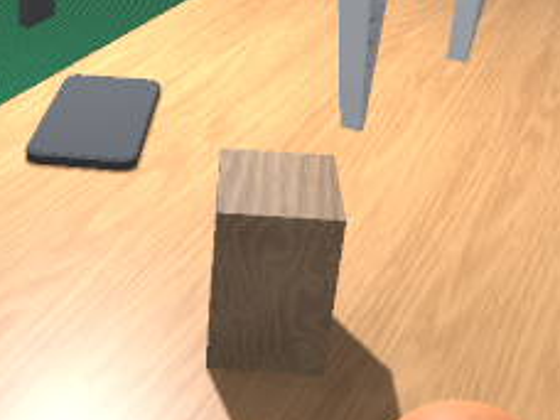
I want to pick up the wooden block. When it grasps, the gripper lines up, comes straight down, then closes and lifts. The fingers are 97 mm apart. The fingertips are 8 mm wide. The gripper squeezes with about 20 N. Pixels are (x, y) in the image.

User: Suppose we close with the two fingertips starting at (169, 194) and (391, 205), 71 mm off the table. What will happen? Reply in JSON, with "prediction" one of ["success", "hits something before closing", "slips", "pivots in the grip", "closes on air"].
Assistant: {"prediction": "success"}
